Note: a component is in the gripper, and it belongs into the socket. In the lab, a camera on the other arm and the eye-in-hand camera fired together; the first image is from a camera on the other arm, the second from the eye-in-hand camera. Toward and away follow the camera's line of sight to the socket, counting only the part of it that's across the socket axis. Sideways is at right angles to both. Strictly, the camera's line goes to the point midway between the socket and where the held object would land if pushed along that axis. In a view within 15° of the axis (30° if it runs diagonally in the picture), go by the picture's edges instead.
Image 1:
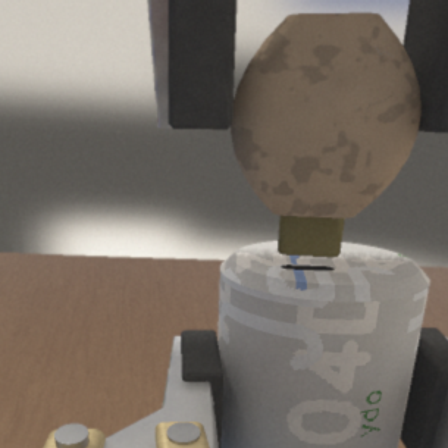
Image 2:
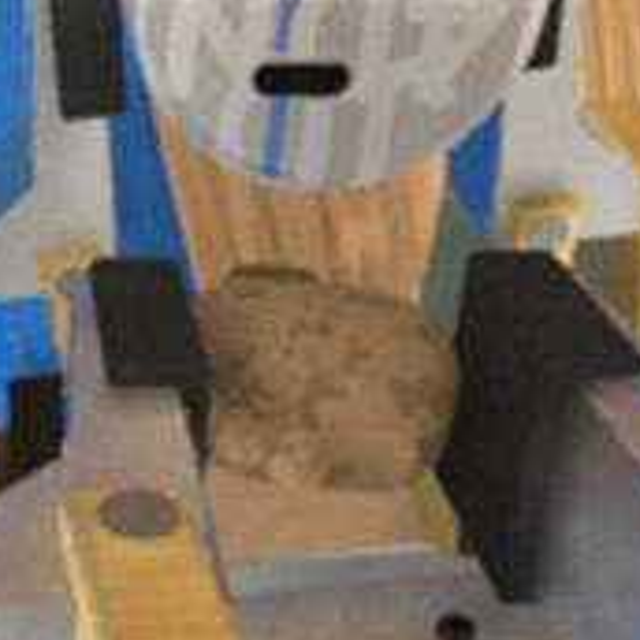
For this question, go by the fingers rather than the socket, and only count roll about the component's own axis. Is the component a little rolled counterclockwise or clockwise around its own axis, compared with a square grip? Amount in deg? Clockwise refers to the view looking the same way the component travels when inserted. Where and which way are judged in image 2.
6 deg clockwise
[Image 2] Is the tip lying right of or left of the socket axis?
left
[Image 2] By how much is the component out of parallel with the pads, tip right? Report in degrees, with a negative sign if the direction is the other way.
0
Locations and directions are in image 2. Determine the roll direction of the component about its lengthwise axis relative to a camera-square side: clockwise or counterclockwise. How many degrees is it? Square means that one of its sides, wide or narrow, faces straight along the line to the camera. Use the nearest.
29 deg clockwise
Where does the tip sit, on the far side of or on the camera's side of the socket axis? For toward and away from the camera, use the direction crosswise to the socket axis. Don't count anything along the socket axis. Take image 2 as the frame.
far side
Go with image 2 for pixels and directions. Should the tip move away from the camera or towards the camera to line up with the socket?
towards
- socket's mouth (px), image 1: [307, 267]
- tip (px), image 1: [308, 253]
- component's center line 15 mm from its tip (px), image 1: [320, 136]
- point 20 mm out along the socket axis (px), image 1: [320, 141]
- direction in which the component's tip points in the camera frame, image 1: [-0.01, 0.91, 0.42]
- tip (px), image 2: [271, 278]
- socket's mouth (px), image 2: [301, 79]
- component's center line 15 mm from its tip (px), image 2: [307, 367]
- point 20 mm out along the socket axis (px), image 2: [357, 166]
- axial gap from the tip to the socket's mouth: 6.2 mm
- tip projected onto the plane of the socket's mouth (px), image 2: [258, 248]
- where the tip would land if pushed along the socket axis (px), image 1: [304, 297]
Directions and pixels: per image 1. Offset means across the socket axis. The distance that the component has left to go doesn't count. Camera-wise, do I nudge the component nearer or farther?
farther
